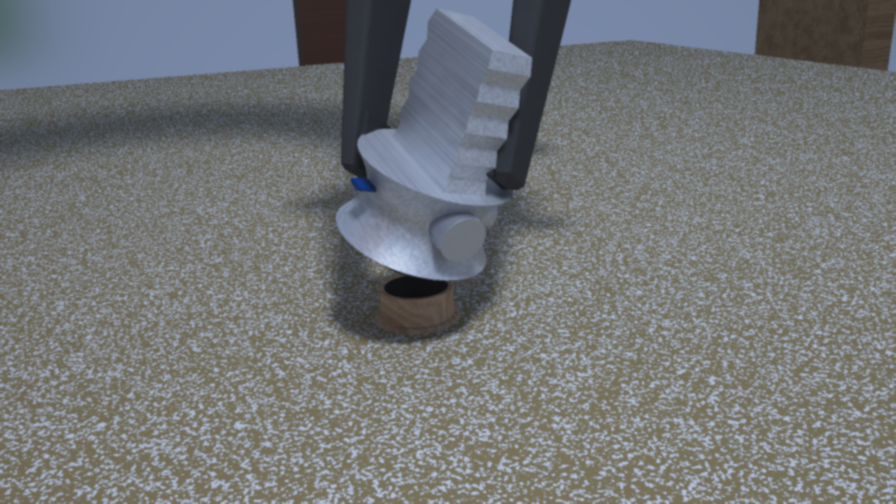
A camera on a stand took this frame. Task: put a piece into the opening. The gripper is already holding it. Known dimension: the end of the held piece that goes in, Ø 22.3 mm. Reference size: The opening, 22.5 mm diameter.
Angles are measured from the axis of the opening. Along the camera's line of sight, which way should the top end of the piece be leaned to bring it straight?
Away from the camera
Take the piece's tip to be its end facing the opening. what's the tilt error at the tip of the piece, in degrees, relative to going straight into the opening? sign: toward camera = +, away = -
-9°
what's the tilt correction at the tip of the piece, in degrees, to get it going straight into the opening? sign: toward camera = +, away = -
+9°
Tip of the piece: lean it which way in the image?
Right
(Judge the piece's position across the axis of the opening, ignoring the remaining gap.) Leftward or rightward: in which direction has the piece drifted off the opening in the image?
Leftward
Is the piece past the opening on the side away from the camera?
No
